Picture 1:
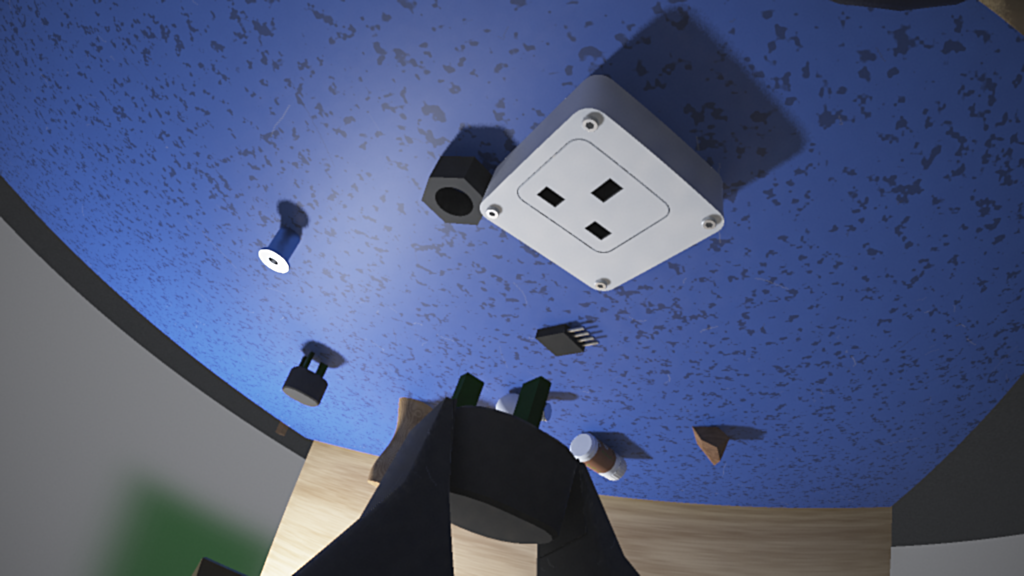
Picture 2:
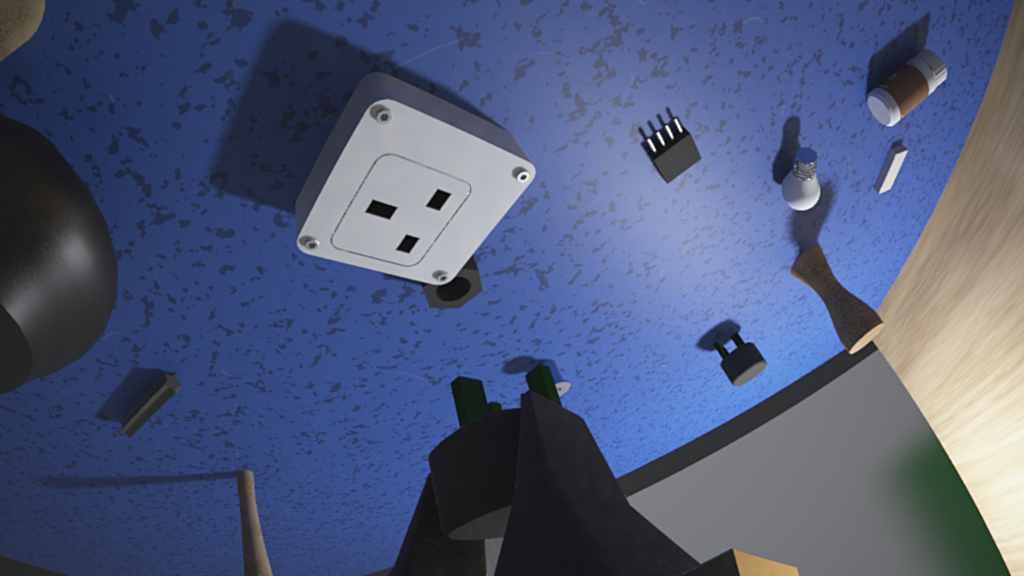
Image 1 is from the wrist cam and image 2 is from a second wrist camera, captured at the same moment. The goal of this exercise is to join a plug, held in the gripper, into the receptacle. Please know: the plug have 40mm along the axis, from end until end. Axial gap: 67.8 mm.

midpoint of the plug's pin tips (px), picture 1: [521, 388]
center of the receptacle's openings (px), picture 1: [592, 201]
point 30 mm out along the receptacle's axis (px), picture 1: [577, 268]
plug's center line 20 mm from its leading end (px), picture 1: [501, 451]
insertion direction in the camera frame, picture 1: [0.26, -0.79, 0.56]
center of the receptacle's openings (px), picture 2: [399, 215]
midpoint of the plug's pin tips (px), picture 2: [487, 384]
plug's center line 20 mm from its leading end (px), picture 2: [503, 448]
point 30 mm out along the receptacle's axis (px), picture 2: [417, 277]
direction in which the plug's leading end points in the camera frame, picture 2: [-0.24, -0.76, 0.60]
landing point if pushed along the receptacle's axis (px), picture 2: [430, 226]
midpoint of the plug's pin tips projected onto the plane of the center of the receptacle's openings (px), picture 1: [567, 218]

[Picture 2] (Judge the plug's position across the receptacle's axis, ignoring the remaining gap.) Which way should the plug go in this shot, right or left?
It should go left.

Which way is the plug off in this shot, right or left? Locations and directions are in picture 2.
It's off to the right.

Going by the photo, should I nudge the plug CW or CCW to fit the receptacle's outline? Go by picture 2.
Nudge it 2° CCW.

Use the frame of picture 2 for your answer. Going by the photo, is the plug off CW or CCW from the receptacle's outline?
It's off 2° CW.

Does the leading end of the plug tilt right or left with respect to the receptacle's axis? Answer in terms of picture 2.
right

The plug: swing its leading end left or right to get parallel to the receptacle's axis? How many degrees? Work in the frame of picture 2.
6 degrees left

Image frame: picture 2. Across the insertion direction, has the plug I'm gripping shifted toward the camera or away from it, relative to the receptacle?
It has shifted away from the camera.

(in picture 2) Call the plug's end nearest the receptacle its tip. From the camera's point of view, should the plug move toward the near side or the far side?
Toward the near side.
